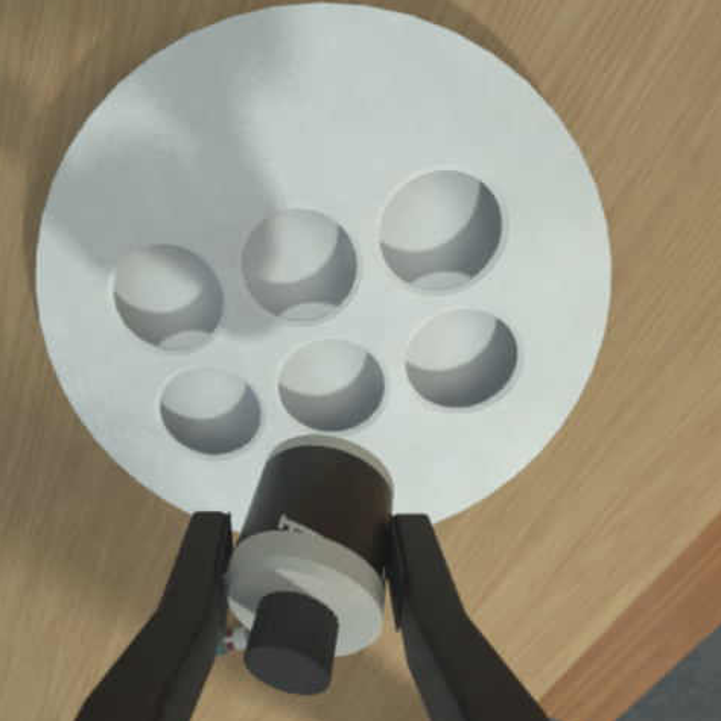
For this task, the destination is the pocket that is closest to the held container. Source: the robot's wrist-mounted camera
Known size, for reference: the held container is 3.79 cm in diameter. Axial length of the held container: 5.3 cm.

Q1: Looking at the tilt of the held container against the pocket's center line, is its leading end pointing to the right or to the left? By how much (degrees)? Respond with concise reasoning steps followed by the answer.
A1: Leading end at (328, 477)
50 mm back along its center line: (289, 656)
If it were straight, that would be at (332, 636)
The difference has a component of 45.5 px to the left
At about 4.78 px/mm, that's 45.5 / 4.78 = 9.5 mm
Its rear end leans asin(9.5 / 50) = 11° that way, so its leading end points to the right
So: Right, 11 degrees
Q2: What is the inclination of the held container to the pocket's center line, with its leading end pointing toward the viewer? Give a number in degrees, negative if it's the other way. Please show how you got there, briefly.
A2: If it were straight, the held container would be seen about 38° from end-on
It's seen about 49° from end-on
Its rear end leans 49 - 38 = 11° away from the viewer, so its leading end points toward the viewer
So: +11
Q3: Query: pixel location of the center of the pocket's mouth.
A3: (331, 388)
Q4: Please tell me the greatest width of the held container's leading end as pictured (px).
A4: 117 px
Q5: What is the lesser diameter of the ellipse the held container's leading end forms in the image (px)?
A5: 77 px
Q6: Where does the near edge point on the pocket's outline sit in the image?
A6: (329, 340)
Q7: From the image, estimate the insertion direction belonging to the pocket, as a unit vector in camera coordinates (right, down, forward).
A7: [0.06, -0.37, 0.93]
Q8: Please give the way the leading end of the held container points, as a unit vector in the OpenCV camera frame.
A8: [0.23, -0.53, 0.82]
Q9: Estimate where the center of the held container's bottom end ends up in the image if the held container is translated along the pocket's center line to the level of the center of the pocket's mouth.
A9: (326, 386)
